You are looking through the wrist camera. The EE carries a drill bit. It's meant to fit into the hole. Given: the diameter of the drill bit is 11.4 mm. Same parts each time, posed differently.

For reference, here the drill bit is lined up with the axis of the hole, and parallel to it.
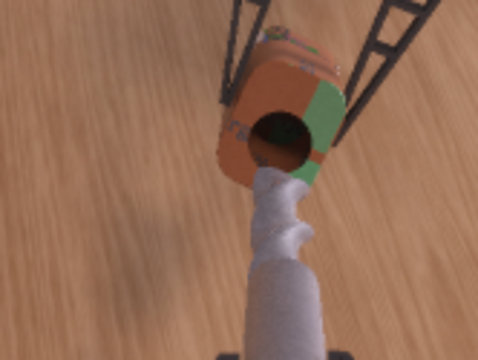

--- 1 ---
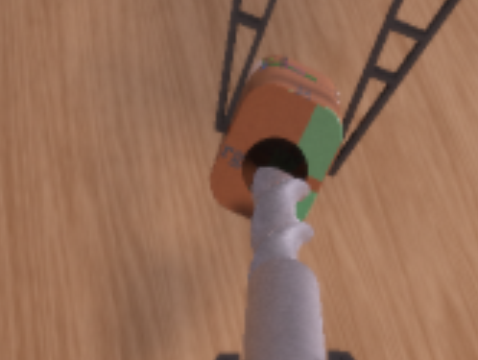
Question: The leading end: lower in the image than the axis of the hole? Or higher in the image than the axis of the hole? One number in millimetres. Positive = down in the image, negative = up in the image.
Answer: -2.2

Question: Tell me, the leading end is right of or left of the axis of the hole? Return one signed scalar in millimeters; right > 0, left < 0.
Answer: 1.7

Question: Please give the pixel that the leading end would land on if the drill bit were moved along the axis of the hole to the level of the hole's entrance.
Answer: (282, 160)

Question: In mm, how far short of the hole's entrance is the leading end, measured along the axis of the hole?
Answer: Hard to tell from nearly end-on: probably 3 to 34 mm. A look from the side would settle it.

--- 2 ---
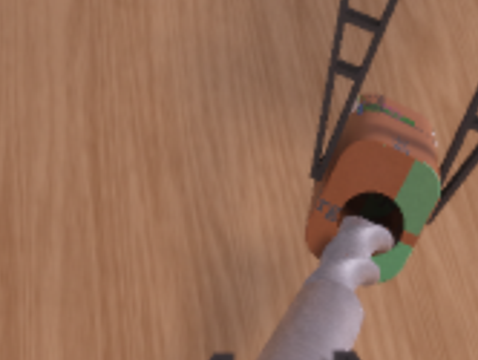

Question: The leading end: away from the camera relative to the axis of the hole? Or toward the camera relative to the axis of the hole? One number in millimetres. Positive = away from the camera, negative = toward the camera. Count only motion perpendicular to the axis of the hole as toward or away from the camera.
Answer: -3.6

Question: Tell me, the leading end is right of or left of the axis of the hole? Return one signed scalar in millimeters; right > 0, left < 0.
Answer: -0.7

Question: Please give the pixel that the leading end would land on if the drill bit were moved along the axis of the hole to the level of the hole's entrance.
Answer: (368, 207)

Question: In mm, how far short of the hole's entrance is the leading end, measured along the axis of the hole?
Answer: 18.9 mm

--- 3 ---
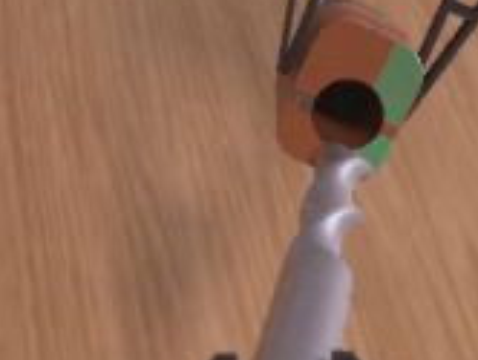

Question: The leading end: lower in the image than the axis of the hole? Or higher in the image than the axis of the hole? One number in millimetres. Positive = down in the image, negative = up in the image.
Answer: 8.4

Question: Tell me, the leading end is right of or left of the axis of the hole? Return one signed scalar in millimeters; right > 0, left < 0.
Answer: -0.5

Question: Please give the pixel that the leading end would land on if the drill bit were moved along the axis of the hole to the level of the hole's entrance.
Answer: (344, 156)

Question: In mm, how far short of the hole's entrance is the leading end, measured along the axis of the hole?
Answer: Hard to tell from nearly end-on: probably 0 to 13 mm. A look from the side would settle it.

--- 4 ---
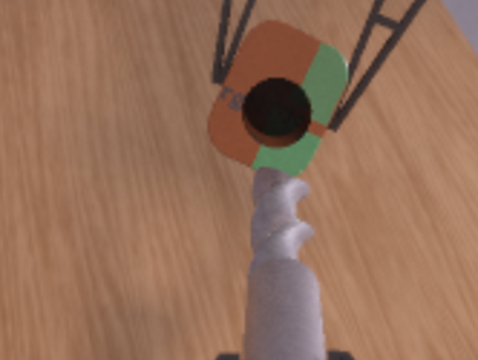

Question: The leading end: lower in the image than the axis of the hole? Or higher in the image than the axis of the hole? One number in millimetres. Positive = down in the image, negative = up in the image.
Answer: 13.3

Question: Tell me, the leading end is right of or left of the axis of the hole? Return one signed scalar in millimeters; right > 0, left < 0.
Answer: 0.7

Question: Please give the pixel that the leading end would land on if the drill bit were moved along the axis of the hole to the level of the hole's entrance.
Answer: (280, 177)

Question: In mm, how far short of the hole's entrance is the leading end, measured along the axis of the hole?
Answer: Hard to tell from nearly end-on: probably 0 to 21 mm. A look from the side would settle it.

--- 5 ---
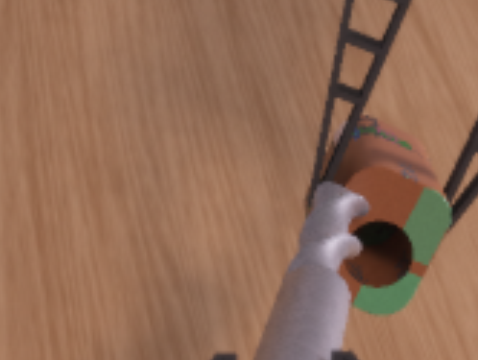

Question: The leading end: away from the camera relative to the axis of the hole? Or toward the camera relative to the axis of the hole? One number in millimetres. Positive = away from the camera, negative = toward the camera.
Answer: -13.6

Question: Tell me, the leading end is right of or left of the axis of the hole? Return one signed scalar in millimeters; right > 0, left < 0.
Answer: -4.9

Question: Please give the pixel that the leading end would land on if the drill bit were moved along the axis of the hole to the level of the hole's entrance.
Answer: (341, 196)

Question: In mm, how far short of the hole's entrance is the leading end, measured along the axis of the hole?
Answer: 2.5 mm

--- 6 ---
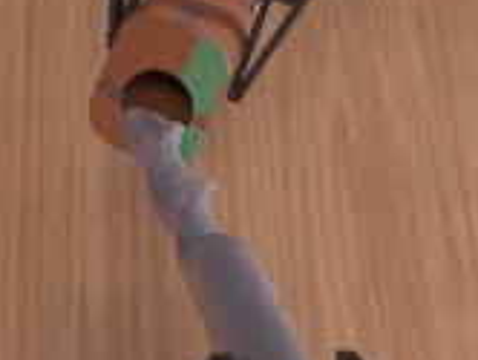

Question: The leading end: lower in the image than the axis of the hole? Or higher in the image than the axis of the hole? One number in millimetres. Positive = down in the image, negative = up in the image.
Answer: 1.6

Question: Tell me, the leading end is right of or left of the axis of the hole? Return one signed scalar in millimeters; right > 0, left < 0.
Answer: -0.2

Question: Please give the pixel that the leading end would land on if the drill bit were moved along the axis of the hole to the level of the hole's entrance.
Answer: (156, 112)

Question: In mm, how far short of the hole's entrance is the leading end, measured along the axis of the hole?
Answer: 6.5 mm
